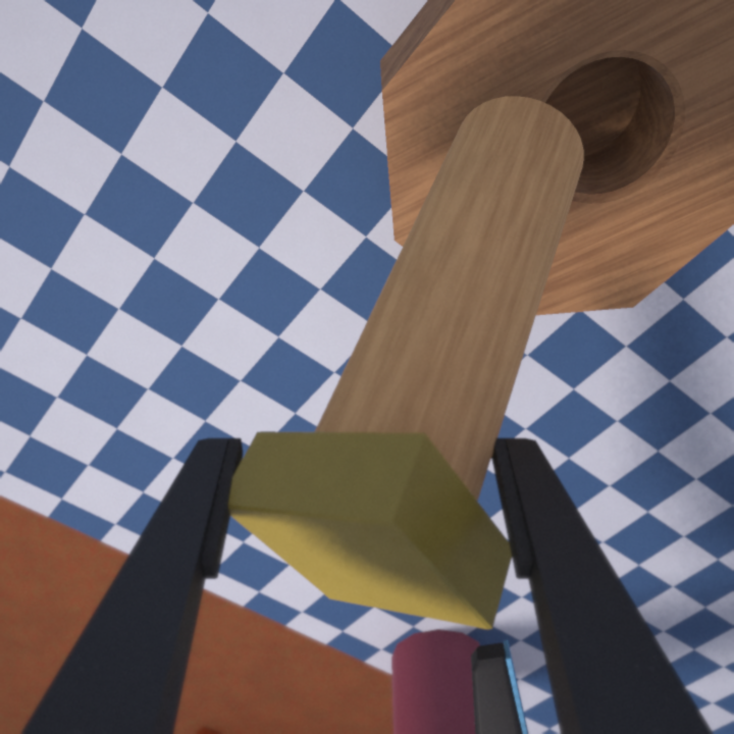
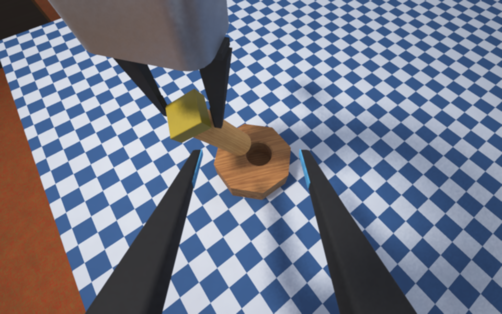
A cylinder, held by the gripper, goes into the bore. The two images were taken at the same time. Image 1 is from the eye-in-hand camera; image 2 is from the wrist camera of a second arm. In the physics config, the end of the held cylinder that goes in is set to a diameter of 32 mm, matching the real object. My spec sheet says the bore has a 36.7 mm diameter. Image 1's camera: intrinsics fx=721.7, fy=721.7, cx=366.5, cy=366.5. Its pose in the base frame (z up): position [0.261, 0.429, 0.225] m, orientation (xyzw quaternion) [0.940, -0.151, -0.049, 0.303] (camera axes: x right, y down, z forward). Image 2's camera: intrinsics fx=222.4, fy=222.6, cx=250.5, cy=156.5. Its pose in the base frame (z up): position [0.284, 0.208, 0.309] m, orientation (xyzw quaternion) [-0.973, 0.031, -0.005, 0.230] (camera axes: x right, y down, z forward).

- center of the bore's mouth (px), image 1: (606,131)
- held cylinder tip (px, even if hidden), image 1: (520,148)
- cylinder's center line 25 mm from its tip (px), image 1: (493,215)
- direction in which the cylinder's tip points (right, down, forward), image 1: [0.35, -0.77, 0.53]
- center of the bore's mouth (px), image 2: (258,153)
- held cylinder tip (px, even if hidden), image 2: (241,144)
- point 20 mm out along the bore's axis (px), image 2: (259,146)
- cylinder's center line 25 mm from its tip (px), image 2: (231,139)
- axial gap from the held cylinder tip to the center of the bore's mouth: 13.7 mm
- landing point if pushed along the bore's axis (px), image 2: (241,149)
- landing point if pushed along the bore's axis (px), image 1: (511,131)
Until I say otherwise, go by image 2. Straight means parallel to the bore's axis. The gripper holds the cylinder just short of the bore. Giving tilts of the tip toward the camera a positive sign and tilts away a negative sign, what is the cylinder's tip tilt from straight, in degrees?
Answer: -14°
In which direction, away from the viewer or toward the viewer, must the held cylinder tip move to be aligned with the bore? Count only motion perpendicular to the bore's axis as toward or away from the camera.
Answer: toward
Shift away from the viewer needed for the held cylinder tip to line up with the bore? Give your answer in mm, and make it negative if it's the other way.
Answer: -6.8
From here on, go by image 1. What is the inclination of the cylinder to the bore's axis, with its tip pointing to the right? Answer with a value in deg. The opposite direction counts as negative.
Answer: 21
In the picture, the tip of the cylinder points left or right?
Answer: right
